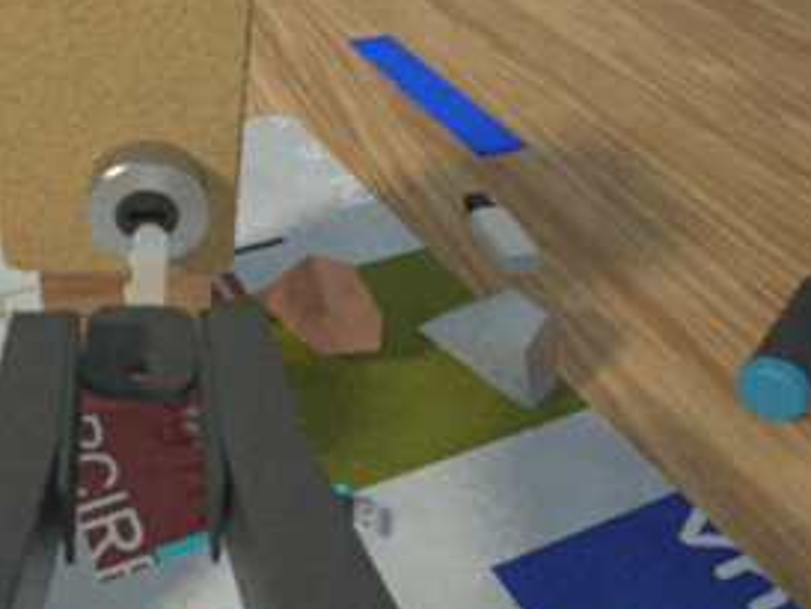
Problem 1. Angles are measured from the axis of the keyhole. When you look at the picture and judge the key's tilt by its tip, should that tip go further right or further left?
The tip should go further left.

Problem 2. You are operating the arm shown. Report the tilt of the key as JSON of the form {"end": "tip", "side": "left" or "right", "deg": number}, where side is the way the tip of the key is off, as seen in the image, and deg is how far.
{"end": "tip", "side": "right", "deg": 2}
